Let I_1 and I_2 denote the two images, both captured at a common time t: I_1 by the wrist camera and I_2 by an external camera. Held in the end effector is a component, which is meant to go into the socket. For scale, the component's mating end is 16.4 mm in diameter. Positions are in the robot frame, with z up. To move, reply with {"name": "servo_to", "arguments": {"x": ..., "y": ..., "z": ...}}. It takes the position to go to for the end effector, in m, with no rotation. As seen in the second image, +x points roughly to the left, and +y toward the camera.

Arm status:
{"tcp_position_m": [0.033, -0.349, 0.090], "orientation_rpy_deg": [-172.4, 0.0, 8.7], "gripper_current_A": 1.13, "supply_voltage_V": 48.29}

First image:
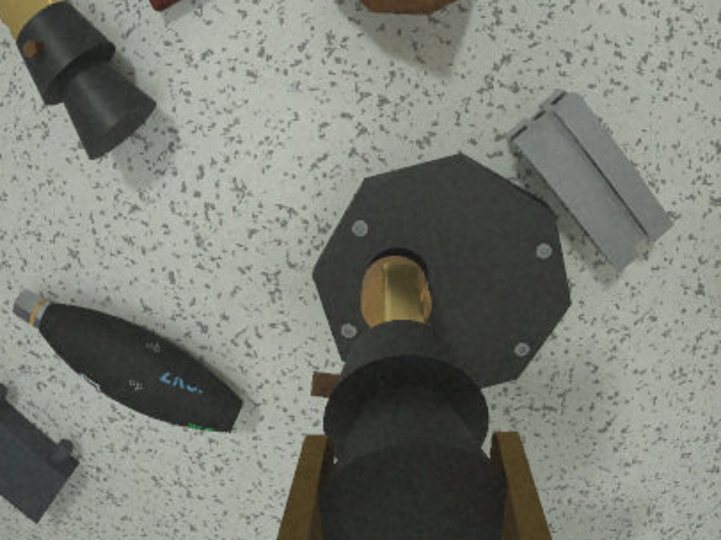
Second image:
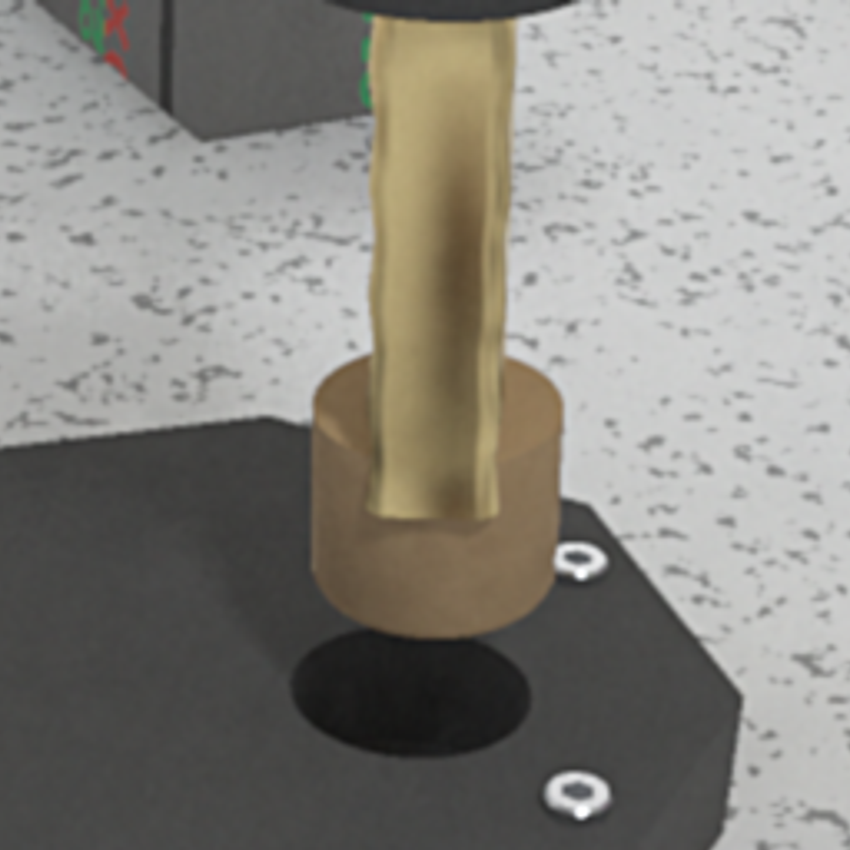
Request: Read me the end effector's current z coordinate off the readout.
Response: 0.090 m
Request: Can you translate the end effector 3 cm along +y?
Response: {"name": "servo_to", "arguments": {"x": 0.033, "y": -0.319, "z": 0.090}}
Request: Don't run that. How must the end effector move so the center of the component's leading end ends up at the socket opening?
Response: {"name": "servo_to", "arguments": {"x": 0.034, "y": -0.351, "z": 0.079}}
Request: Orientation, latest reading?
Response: [-172.4, 0.0, 8.7]
